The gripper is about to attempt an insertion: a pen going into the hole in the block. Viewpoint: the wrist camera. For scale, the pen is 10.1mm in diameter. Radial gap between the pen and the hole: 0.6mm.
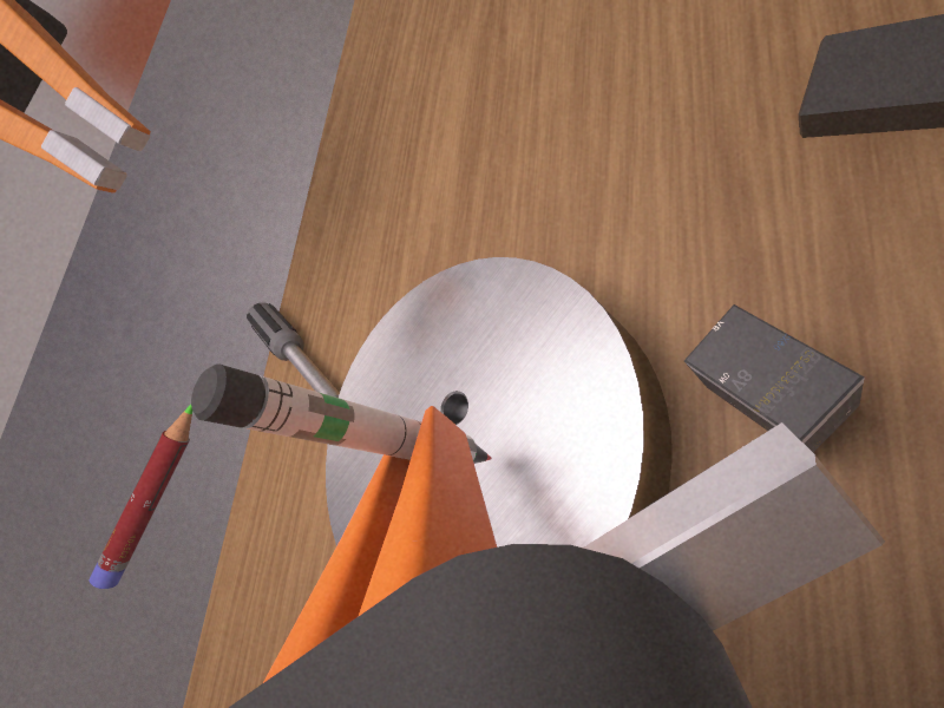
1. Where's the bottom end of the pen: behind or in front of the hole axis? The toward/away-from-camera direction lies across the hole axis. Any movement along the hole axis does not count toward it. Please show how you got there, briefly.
Leading end at (490, 458), hole at (454, 407)
Gap along the axis ≈ 5.3 mm
Pushed straight in, it lands at (499, 460)
Its miss has a component of 57.5 px toward the viewer
Scale that way ≈ 2.35 px/mm
Offset = 57.5 / 2.35 = 24.5 mm
So: In front
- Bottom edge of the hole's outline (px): (449, 423)
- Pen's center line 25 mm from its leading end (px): (441, 446)
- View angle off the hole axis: 40°
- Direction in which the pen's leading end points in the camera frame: [0.58, 0.30, 0.76]
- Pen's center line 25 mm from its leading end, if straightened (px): (440, 446)
